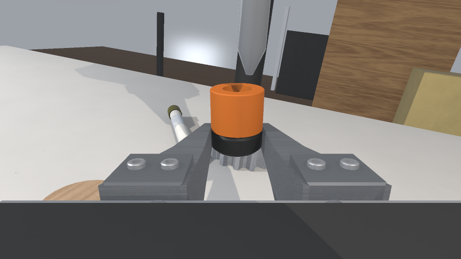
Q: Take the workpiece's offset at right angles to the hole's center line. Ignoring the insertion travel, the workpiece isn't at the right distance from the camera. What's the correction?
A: Move it farther from the camera.
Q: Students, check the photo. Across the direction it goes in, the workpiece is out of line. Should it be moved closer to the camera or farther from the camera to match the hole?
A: Farther
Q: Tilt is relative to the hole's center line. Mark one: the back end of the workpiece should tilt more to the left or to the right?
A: left
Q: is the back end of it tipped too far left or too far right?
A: right
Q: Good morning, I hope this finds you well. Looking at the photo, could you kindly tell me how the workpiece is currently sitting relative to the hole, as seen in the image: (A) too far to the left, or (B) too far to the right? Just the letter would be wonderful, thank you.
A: B
